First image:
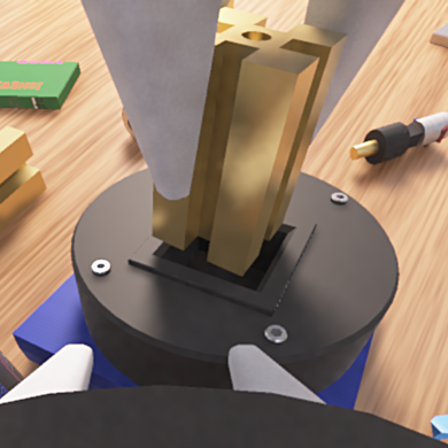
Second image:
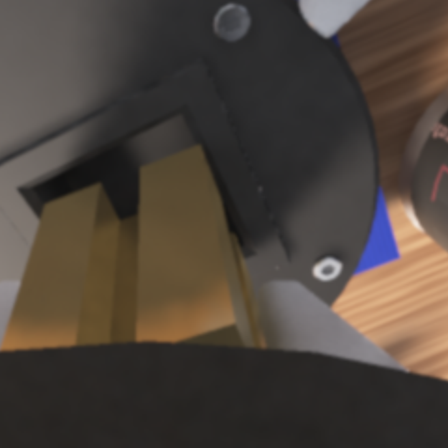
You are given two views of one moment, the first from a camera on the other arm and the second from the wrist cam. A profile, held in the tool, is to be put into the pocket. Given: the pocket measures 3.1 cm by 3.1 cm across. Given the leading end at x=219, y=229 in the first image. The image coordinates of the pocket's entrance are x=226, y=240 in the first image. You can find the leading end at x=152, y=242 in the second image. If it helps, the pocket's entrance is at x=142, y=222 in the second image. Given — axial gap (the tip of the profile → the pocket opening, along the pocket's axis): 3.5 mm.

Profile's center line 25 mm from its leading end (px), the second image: x=153, y=326
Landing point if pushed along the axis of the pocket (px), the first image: x=217, y=238
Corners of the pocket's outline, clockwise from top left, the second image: x=29, y=191, x=182, y=118, x=246, y=250, x=111, y=305
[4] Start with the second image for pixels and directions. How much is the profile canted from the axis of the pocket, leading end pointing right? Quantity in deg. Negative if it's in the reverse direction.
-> 1
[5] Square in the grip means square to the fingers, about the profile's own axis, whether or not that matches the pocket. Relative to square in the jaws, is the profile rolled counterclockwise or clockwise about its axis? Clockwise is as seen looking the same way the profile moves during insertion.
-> Counterclockwise
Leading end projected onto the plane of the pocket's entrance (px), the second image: x=151, y=232
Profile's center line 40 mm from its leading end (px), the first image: x=247, y=81
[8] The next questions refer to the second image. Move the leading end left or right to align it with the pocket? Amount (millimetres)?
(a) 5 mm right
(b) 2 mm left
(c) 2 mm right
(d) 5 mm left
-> b
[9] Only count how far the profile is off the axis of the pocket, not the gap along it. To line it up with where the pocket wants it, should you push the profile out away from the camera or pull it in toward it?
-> Pull in
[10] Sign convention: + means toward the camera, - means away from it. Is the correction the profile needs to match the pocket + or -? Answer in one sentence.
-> The correction is +.
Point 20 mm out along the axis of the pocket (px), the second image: x=144, y=286
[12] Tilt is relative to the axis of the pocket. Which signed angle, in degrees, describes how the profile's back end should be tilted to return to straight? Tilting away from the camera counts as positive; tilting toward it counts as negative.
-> +3°
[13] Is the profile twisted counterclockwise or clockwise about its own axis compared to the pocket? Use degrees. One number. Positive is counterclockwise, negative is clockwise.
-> -4
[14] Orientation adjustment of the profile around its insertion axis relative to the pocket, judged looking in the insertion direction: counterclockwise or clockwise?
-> counterclockwise
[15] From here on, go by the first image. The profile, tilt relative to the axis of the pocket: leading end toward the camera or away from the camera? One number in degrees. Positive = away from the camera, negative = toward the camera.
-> 1
